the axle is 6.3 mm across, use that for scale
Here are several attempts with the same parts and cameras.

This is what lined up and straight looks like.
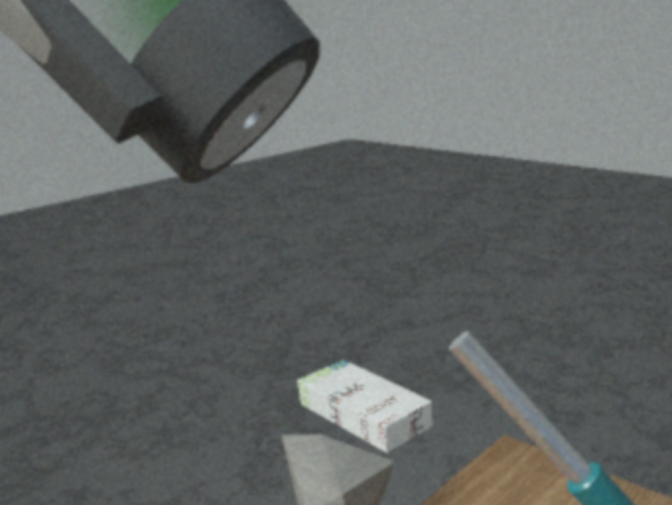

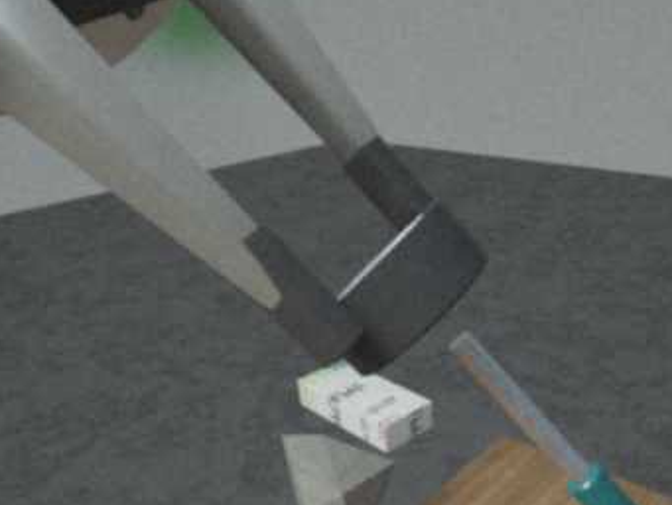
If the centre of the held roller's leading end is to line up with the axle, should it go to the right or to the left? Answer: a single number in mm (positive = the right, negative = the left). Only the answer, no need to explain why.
2.2

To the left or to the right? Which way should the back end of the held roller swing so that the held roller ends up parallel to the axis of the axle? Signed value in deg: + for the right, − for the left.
1

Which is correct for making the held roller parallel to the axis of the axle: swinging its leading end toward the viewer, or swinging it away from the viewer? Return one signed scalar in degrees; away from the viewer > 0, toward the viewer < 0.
1
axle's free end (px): (458, 340)

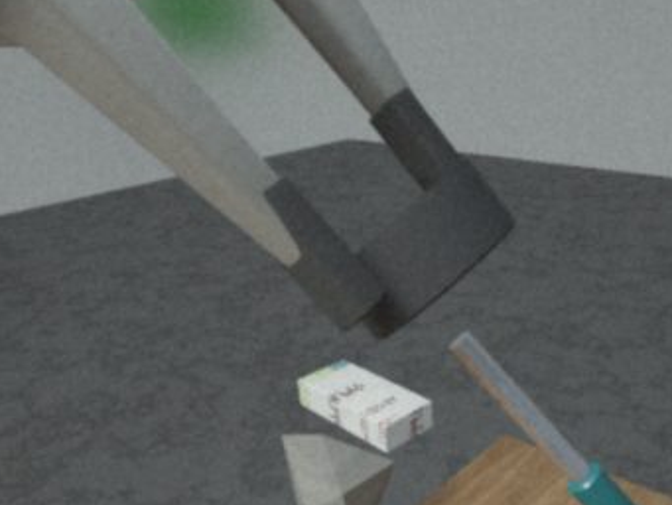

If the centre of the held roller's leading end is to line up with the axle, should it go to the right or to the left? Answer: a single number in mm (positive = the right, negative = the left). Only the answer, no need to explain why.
-6.7

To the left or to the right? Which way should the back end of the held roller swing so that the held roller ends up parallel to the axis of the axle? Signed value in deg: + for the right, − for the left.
-2

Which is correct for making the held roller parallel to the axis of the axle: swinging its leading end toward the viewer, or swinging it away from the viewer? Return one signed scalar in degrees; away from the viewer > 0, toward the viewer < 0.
3
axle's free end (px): (458, 340)

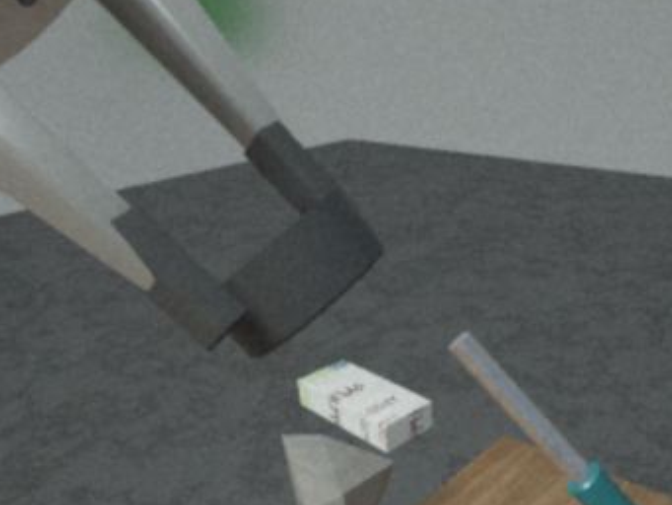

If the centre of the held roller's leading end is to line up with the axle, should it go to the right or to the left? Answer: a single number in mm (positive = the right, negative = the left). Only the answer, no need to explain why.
17.9

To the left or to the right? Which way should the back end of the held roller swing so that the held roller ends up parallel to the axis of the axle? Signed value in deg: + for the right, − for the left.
-4

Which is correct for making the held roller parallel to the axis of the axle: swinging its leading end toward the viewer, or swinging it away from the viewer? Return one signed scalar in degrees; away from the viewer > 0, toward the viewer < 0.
-4
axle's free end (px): (458, 340)

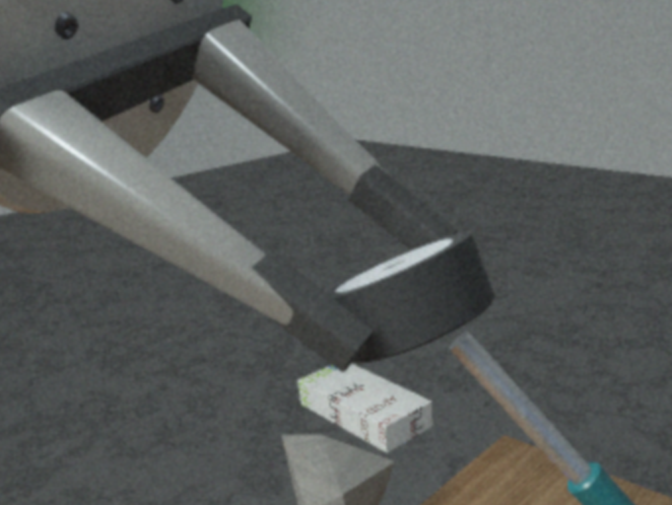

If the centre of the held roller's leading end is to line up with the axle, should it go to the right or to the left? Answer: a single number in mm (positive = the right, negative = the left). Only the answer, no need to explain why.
4.7

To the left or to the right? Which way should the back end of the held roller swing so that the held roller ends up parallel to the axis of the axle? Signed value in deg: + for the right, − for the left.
-19
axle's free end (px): (458, 340)

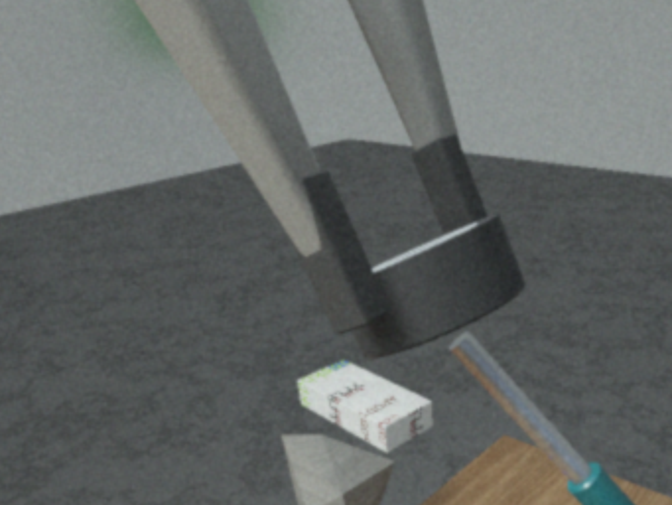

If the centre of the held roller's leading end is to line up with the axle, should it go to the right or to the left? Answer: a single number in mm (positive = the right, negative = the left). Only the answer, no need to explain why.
-0.5

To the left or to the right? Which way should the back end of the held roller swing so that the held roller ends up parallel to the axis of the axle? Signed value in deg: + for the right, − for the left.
-19

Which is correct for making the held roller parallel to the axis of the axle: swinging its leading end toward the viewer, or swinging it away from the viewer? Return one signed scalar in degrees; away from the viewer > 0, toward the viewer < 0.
1
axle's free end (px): (458, 340)
